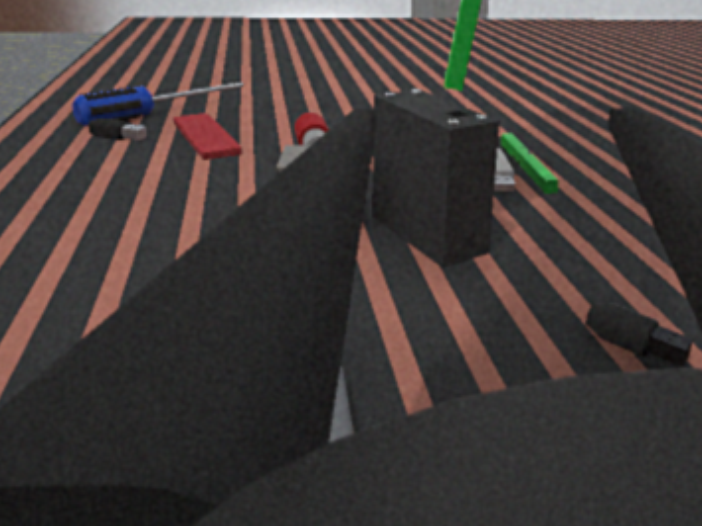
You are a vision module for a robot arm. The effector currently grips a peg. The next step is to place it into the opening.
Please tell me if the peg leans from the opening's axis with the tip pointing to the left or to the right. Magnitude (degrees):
left, 8°

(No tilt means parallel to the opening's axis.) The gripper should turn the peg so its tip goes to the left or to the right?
So the tip goes to the right.

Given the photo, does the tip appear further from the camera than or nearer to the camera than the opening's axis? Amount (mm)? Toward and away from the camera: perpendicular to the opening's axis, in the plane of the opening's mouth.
Can't tell exactly from this view: probably between 7 mm nearer and 6 mm further. I'd look again from closer, or from another side.

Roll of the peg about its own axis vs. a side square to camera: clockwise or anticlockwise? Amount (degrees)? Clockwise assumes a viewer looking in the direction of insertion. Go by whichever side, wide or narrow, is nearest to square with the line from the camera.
Hard to tell from this view: probably between 35° clockwise and 14° anticlockwise. A closer look or another angle would help.

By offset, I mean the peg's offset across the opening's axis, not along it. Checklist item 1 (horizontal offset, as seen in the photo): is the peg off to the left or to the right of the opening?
Left

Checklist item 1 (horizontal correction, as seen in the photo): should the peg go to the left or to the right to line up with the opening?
Right

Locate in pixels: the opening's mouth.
(457,114)

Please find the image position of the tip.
(453,86)

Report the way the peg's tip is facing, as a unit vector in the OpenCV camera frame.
[-0.18, 0.89, 0.41]

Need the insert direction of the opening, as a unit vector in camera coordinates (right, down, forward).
[-0.04, 0.94, 0.33]

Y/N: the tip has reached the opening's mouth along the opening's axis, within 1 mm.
no
